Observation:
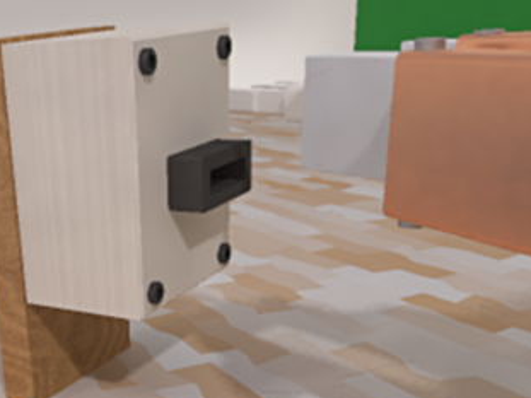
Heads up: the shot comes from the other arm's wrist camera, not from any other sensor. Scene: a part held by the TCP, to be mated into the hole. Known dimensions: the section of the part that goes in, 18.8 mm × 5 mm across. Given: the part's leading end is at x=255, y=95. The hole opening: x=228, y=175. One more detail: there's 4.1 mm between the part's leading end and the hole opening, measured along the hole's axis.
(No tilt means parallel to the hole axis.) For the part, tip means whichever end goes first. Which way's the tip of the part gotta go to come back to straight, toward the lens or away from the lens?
Toward
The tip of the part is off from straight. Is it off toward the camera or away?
away
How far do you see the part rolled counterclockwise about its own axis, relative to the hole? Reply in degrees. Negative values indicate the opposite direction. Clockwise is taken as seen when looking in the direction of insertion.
0
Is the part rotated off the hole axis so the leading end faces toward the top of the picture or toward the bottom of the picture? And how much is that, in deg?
3° up
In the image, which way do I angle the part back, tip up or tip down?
Tip down
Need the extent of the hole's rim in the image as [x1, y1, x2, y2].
[209, 155, 245, 195]
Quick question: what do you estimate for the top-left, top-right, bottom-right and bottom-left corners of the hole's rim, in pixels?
x=209, y=170, x=245, y=155, x=245, y=179, x=209, y=195
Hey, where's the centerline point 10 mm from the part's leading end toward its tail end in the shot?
x=287, y=96
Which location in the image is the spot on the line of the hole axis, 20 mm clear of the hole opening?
x=307, y=178
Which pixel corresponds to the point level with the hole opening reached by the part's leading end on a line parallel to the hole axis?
x=239, y=95
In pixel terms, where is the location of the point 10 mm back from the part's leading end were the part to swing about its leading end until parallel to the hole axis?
x=295, y=94
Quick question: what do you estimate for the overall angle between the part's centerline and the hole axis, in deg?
20
